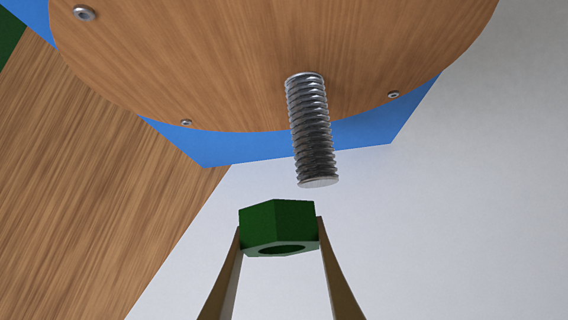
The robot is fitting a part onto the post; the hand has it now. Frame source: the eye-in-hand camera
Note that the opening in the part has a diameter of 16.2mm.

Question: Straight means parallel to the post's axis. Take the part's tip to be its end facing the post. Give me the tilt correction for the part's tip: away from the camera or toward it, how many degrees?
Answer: Toward the camera, 9°
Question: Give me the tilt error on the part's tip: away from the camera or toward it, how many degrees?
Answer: Away from the camera, 9°
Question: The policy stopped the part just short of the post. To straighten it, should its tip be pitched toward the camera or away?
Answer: Its tip should be pitched toward the camera.
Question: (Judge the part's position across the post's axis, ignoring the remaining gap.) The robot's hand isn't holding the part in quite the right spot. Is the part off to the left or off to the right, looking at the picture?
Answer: It's off to the left.
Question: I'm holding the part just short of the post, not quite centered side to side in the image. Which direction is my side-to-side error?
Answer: Leftward.
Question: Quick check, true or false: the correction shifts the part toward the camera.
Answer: False
